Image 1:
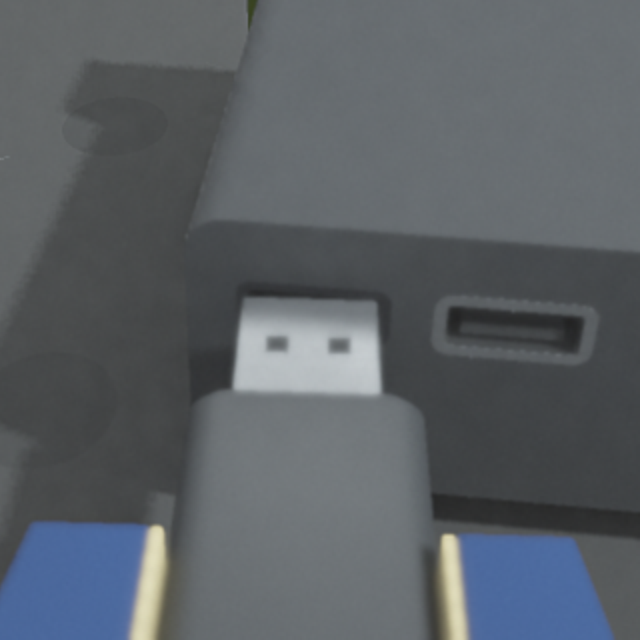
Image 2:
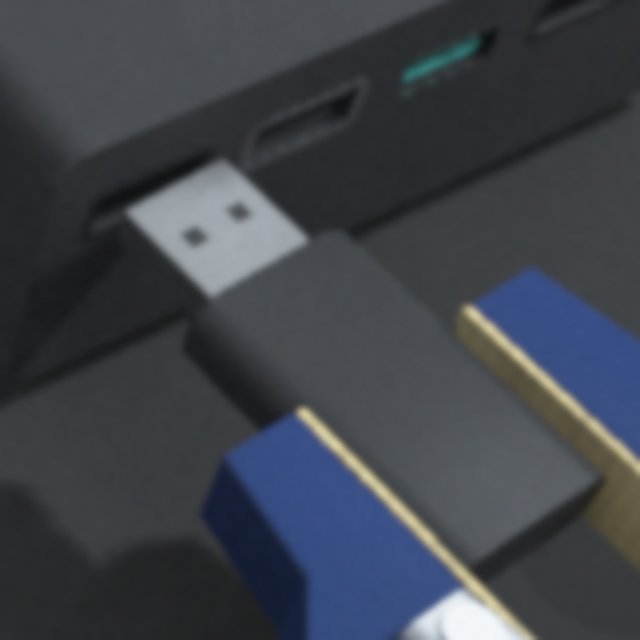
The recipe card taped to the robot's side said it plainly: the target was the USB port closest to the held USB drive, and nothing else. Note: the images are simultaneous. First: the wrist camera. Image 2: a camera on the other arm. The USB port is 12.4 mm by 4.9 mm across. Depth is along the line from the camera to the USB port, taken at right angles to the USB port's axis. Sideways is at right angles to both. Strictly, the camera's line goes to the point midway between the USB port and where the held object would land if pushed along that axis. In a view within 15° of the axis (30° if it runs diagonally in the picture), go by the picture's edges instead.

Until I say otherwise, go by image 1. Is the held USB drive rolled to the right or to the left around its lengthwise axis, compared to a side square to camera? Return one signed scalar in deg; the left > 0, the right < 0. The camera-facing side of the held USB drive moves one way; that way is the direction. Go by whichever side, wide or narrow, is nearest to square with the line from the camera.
0
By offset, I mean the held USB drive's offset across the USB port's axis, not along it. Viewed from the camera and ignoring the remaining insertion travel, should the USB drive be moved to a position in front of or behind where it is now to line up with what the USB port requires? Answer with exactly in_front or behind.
behind
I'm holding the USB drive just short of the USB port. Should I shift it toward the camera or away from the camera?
I should shift it away from the camera.
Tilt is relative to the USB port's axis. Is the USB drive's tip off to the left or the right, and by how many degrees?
The left, 4°
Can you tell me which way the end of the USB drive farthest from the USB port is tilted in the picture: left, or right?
Right
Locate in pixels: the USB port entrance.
(313, 313)
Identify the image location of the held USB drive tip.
(309, 316)
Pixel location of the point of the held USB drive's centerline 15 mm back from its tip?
(305, 455)
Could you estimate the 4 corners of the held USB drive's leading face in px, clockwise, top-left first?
(242, 295), (377, 299), (374, 336), (243, 332)
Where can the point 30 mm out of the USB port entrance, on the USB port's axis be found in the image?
(273, 626)
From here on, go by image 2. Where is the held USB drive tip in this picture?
(169, 198)
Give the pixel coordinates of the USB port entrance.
(148, 194)
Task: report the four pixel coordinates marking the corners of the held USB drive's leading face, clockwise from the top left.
(124, 209), (223, 156), (212, 188), (114, 241)
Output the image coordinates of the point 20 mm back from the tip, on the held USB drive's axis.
(324, 350)
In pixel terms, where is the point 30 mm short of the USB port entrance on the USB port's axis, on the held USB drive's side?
(362, 435)
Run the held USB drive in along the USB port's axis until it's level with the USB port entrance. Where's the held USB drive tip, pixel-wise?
(151, 179)
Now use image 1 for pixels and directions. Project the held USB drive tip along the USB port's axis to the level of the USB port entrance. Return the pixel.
(312, 295)
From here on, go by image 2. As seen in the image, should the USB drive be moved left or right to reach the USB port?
Left
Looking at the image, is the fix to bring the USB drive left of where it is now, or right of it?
The fix is to bring it left.
